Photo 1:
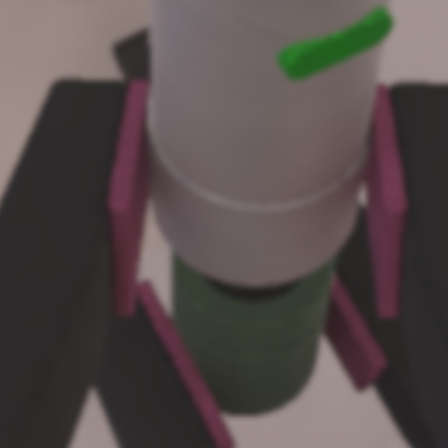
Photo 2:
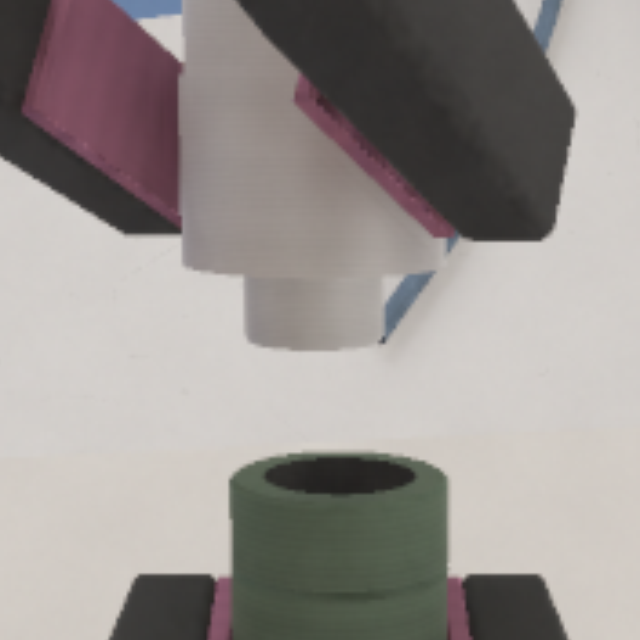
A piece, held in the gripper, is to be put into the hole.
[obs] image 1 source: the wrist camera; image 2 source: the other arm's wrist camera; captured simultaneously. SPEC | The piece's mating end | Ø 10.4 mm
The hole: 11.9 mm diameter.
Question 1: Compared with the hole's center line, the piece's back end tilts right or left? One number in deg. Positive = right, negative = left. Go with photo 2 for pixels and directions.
0
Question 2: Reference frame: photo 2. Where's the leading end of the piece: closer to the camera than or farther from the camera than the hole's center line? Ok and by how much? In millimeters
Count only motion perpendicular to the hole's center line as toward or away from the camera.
2.1 mm closer
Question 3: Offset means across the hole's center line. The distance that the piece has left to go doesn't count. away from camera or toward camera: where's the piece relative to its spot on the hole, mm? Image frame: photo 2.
toward camera, 2.1 mm
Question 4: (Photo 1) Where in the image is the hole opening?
(253, 249)
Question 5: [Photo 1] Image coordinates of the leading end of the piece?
(251, 221)
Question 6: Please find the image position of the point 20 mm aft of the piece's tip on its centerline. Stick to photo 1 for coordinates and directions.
(261, 104)
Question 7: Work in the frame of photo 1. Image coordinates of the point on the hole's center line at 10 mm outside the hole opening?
(257, 200)
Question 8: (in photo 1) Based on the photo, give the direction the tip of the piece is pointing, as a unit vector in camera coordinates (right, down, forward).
[-0.05, 0.62, 0.78]
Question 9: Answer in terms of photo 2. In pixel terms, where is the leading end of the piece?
(314, 339)
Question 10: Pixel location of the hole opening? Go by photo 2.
(339, 475)
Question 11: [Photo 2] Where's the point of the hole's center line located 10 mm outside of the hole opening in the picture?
(340, 347)
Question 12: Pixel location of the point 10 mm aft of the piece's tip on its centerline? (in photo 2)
(313, 203)
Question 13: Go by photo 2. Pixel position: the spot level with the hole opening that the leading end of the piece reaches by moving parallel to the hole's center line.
(314, 481)
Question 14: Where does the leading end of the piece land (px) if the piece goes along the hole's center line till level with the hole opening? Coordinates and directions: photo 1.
(247, 274)
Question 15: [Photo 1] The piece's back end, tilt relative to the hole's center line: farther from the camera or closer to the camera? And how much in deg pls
0°
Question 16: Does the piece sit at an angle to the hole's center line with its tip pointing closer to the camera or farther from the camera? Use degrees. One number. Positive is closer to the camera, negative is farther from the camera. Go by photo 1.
0
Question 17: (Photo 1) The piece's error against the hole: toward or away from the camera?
Toward
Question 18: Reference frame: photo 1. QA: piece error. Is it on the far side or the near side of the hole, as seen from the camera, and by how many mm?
Near side, 2.8 mm
